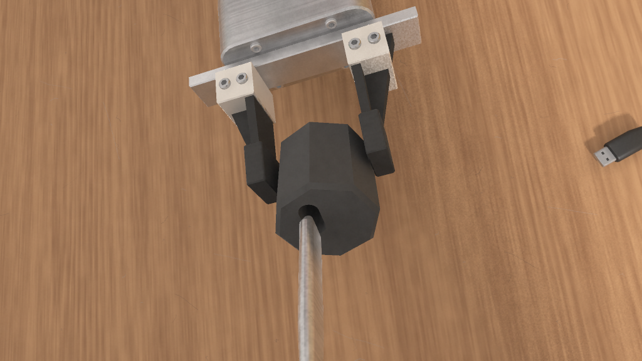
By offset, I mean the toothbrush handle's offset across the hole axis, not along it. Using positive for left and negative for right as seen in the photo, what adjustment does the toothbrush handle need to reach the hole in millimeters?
-0.6 mm
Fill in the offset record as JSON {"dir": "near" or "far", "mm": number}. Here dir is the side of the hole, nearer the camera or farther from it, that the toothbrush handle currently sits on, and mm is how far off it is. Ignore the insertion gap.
{"dir": "near", "mm": 0.9}
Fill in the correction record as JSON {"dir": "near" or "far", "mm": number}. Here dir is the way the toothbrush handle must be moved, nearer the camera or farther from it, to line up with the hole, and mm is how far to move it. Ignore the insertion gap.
{"dir": "far", "mm": 0.9}
